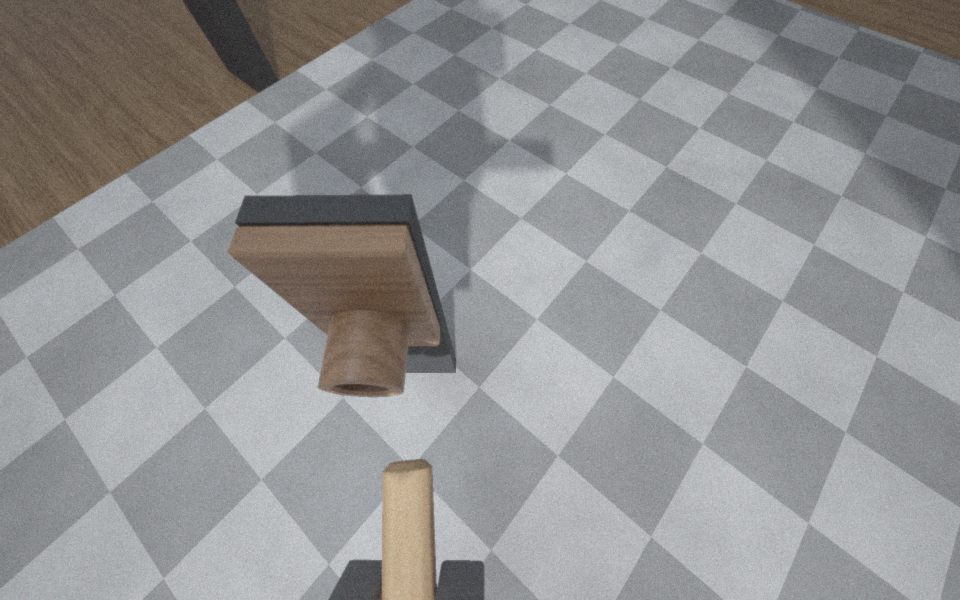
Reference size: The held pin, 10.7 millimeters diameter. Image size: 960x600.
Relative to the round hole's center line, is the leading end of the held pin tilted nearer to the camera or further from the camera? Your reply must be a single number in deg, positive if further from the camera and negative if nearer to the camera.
-4.5
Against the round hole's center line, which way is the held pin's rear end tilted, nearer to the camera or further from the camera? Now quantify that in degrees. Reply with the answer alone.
Further, 4.5°
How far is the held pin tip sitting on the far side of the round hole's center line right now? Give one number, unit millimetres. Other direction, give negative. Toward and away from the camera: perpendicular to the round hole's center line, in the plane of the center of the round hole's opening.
-6.7
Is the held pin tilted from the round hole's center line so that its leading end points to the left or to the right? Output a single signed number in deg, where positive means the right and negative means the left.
-6.1
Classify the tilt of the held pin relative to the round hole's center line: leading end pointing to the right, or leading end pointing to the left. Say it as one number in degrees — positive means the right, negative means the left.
-6.1
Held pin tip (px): (407, 461)
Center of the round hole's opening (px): (362, 390)
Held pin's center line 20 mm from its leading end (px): (409, 569)
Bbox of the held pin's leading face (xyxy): [389, 459, 425, 463]
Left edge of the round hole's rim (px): (333, 388)
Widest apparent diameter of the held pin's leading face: 36 px
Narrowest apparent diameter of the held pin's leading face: 3 px
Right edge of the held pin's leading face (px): (425, 459)
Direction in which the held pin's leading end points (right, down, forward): [-0.08, -0.94, 0.33]
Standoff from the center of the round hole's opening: 16.1 mm
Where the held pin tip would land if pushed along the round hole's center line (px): (413, 387)
